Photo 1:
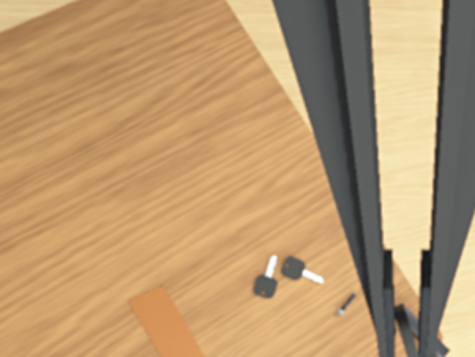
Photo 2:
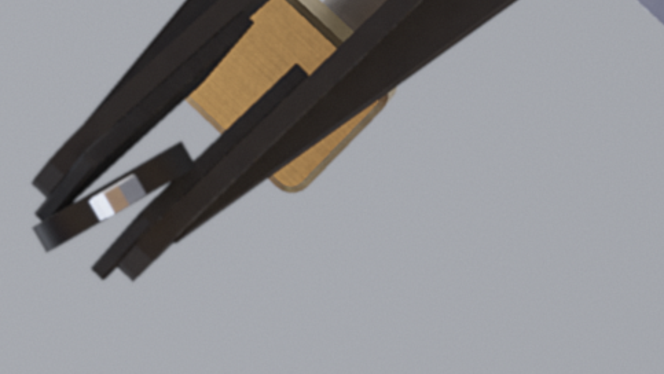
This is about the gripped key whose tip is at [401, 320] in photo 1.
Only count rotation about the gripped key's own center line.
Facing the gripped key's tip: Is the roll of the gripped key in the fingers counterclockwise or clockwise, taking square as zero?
clockwise
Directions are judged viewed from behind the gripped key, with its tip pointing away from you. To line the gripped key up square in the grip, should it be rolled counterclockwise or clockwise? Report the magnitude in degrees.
16° clockwise
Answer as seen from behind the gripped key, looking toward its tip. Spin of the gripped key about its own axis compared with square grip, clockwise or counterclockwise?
counterclockwise
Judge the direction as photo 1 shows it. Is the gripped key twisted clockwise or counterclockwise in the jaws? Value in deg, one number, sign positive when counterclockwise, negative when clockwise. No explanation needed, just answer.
16
